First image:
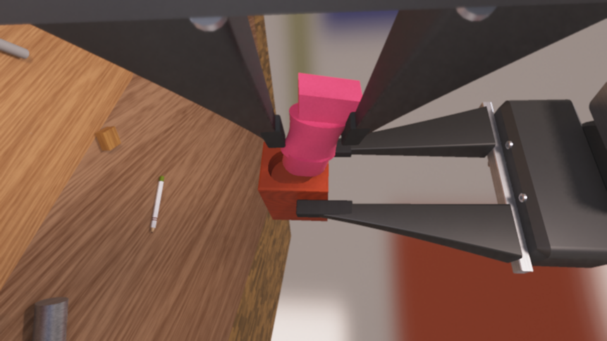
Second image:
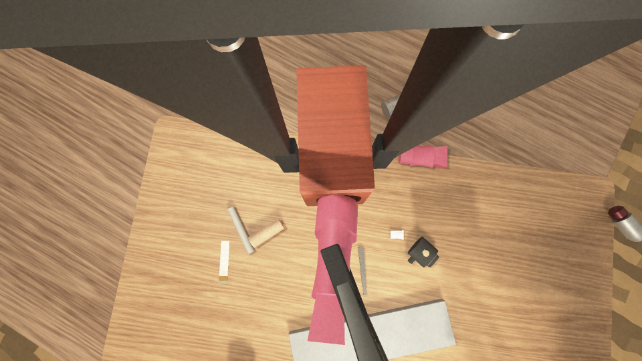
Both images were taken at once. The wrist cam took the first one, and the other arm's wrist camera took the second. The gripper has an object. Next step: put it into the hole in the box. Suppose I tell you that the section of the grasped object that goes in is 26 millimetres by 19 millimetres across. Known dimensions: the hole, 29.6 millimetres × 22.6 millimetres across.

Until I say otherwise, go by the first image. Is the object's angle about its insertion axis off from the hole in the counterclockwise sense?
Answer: Yes.
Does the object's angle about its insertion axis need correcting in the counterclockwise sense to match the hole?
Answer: No.
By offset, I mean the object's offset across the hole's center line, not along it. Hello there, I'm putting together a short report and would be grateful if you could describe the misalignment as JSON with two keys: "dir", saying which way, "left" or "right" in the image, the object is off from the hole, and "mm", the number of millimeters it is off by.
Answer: {"dir": "right", "mm": 7.2}
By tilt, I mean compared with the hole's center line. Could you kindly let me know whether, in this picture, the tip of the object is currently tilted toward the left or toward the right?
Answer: The tip is tilted toward the left.
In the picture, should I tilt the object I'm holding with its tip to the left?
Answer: No
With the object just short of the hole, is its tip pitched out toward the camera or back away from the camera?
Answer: Out toward the camera
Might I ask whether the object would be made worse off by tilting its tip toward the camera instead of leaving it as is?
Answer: Yes
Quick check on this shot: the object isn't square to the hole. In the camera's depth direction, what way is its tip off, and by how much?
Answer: Toward the camera, 4°
